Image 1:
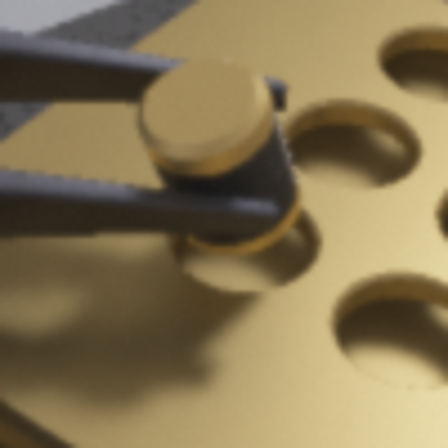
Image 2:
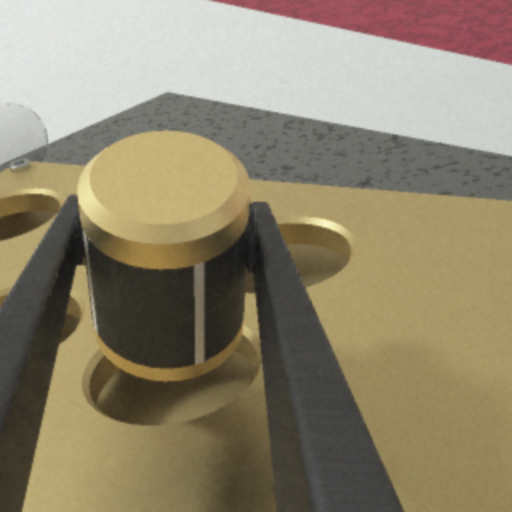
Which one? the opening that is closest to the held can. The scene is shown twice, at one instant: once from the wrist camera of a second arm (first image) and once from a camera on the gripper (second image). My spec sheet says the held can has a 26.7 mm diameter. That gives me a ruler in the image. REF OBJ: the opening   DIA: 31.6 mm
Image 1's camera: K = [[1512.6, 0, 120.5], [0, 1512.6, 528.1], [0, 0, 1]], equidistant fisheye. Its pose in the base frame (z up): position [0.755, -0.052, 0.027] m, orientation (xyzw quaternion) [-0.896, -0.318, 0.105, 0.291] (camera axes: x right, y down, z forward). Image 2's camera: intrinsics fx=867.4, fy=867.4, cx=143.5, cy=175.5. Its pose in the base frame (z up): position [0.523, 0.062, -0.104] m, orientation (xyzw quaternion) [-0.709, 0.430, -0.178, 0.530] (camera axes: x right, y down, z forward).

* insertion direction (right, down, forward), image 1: [0.00, 0.59, 0.81]
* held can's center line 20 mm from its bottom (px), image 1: (218, 150)
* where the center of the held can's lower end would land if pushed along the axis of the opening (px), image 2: (177, 366)
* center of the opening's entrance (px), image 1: (244, 237)

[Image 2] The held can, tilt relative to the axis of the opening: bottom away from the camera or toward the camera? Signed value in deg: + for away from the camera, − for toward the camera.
18

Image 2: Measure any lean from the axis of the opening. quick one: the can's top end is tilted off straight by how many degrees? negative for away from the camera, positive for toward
+18°
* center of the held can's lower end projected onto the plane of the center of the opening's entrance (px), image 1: (240, 240)
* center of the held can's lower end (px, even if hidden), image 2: (168, 327)
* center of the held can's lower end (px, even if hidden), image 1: (242, 211)

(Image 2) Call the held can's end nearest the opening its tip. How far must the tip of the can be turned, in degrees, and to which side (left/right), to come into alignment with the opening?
7 degrees, right

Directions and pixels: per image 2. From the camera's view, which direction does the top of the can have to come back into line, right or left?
Left
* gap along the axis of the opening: 8.5 mm

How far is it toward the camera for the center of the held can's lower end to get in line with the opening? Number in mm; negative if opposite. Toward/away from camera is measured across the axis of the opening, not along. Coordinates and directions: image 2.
-1.1
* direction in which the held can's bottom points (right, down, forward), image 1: [0.30, 0.45, 0.84]
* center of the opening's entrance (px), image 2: (171, 364)
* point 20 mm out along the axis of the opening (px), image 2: (149, 270)
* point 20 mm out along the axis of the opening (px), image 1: (249, 166)
